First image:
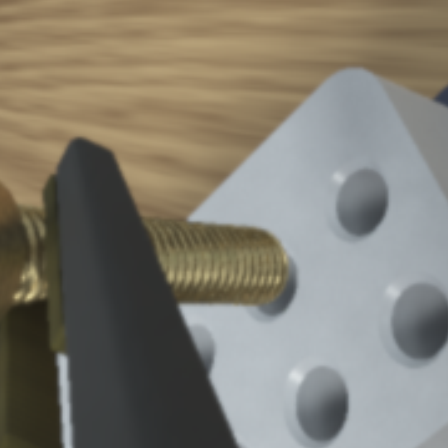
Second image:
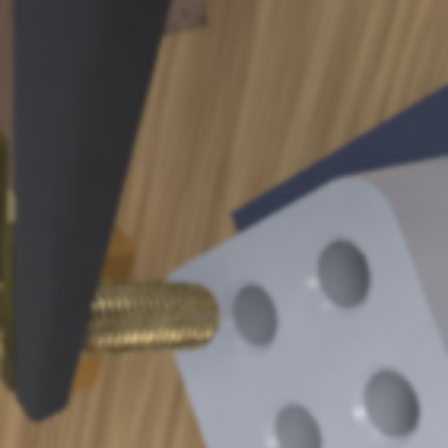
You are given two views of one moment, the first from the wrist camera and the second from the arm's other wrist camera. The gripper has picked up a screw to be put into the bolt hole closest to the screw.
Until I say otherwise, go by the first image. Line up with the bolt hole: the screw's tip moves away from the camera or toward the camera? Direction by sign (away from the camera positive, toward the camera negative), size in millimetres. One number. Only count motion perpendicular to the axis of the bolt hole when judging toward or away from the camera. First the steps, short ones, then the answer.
The first image: tip at [257, 266], bolt hole at [414, 318]
The second image: tip at [192, 316], bolt hole at [337, 275]
Let g be the gap along the axis, d the offset away from the first image's camera, and s the offset downward in the first image
s ≈ -0.2 mm
In the first image it looks 19.9 mm out along the axis: 0.65 g + 0.76 d = 19.9
In the second image it looks 0.4 mm across the axis (down is positive): 0.77 d + 0.64 s = 0.4
Solving: g = 29.8 mm, d = 0.7 mm
=> -0.7
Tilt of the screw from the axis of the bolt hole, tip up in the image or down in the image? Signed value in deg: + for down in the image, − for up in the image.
-8
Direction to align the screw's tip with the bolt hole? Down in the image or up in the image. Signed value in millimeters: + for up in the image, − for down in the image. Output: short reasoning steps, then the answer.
Tip at [257, 266], bolt hole at [414, 318]
Gap along the axis ≈ 29.6 mm
Pushed straight in, it lands at [411, 315]
Its miss has a component of 1.6 px up in the image
Scale that way ≈ 7.34 px/mm
Offset = 1.6 / 7.34 = 0.2 mm
=> -0.2
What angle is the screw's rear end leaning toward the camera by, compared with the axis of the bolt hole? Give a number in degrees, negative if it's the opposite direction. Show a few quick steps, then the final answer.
If it were straight, the screw would be seen about 48° from end-on
It's seen about 32° from end-on
Its rear end leans 48 - 32 = 16° toward the camera, so its tip points away from the camera
=> 16
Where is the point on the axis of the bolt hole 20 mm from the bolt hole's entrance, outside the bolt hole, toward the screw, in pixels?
[313, 285]
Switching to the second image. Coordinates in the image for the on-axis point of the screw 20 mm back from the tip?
[107, 318]
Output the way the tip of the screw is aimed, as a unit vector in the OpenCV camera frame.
[0.67, -0.07, 0.74]
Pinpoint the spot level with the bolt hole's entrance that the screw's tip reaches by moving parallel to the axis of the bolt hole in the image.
[334, 279]
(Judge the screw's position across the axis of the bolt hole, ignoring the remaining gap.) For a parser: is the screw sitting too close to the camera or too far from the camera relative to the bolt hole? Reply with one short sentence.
It is too far from the camera.
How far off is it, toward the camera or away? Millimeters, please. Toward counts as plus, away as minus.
-0.6 mm
